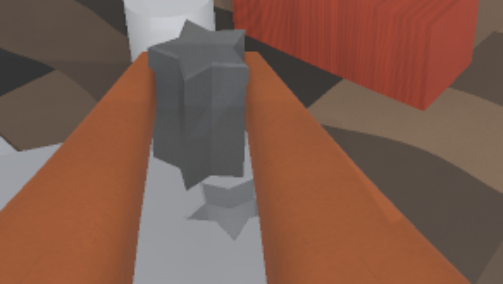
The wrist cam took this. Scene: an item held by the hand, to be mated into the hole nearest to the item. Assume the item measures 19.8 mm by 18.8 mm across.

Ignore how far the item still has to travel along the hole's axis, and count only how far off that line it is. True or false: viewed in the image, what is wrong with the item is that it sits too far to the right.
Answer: False
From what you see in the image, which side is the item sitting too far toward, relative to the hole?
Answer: The left
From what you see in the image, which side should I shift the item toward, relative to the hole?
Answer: The right
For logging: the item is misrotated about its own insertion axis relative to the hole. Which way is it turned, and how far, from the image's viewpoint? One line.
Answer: clockwise 20 degrees
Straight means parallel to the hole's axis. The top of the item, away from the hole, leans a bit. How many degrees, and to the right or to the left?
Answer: 4° to the right
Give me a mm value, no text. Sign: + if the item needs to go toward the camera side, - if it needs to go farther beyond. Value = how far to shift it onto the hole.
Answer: -2.0
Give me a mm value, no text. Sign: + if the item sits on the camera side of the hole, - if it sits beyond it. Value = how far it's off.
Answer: 2.0
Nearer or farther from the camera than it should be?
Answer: nearer
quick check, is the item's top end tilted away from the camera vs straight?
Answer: no
